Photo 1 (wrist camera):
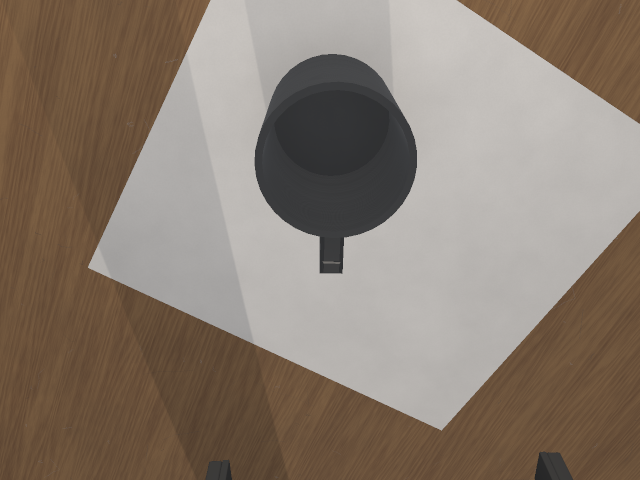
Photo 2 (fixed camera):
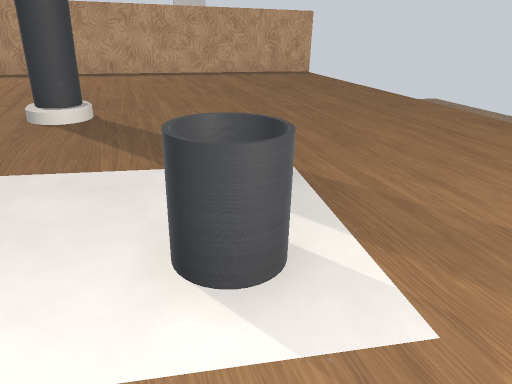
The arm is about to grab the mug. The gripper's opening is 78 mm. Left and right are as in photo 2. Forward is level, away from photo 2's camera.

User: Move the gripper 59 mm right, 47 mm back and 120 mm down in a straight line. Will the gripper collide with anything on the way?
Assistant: No.
